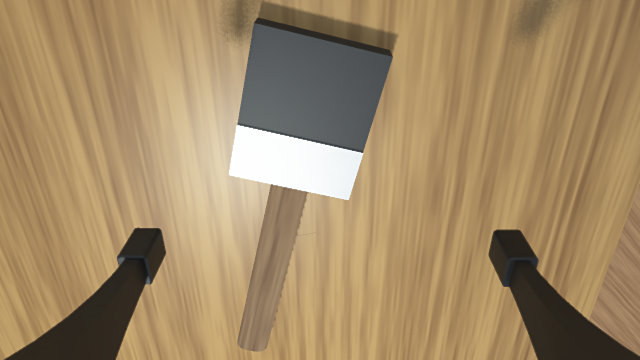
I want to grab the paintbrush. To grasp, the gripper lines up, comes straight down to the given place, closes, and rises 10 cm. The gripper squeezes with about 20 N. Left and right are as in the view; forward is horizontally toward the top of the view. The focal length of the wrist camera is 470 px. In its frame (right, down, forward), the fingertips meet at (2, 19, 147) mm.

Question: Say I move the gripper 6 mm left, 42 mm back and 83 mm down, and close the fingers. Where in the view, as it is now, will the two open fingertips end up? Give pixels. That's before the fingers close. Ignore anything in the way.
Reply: (214, 208) and (414, 209)

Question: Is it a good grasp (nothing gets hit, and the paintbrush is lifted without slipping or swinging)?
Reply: Yes
